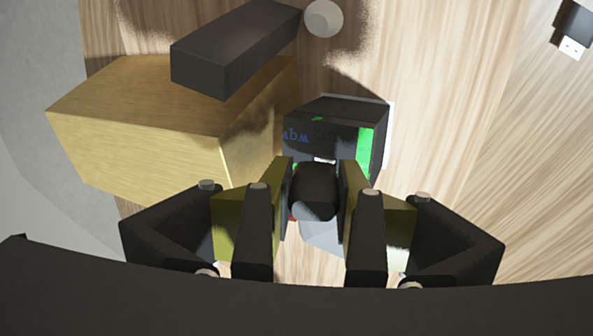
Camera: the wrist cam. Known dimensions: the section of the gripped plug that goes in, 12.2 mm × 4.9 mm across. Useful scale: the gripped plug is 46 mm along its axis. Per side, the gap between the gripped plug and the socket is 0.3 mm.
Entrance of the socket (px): (323, 161)
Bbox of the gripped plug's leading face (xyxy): [302, 160, 329, 172]
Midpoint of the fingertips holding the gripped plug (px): (314, 182)
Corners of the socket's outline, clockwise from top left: (311, 153), (337, 157), (336, 168), (310, 164)
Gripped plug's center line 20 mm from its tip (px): (314, 182)
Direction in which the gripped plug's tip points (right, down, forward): [0.07, -0.32, 0.94]
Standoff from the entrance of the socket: 10.1 mm
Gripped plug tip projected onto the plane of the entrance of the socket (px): (322, 159)

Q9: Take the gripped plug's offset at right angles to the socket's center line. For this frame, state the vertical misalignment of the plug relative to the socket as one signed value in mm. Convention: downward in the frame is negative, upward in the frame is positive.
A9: +0.8 mm

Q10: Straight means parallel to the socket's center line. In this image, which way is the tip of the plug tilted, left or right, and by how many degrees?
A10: Left, 18 degrees

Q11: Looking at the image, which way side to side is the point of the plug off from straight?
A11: Left

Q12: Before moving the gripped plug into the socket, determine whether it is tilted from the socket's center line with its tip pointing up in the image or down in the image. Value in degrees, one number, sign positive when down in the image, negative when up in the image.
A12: 3
